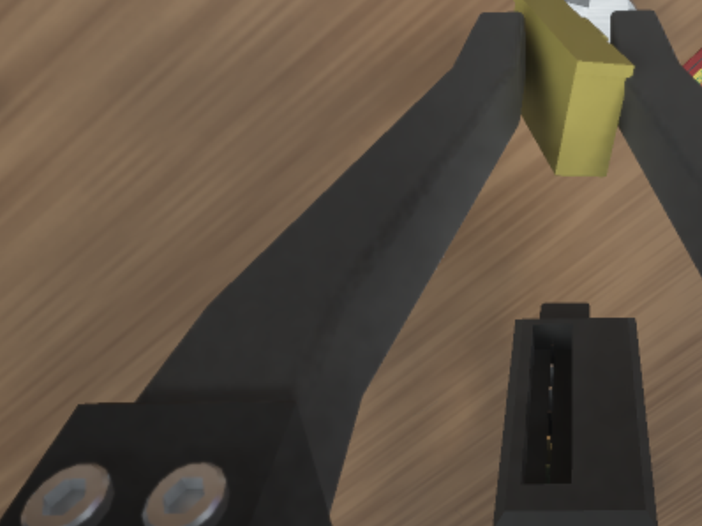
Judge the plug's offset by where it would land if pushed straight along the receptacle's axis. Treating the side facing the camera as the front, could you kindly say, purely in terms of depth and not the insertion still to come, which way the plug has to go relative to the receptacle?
Toward the front
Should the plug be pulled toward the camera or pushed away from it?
pulled
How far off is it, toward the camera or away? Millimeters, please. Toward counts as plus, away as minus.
-3 mm
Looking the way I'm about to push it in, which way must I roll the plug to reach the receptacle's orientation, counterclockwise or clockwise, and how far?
Clockwise, 17.2°.
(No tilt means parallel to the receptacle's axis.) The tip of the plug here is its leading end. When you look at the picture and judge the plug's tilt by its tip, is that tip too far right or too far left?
The tip is too far left.
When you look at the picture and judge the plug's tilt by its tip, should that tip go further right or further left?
The tip should go further right.
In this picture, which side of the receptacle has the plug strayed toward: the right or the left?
It has strayed toward the right.
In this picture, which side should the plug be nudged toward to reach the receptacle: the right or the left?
It should be nudged toward the left.
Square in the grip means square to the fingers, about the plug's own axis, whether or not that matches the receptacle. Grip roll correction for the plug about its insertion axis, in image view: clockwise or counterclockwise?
clockwise
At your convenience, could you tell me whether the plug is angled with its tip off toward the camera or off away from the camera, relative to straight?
Toward
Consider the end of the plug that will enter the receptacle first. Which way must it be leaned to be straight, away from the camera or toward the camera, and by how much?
Away from the camera, 4.7°
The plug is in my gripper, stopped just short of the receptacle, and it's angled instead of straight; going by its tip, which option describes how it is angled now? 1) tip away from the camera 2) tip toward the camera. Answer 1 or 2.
2
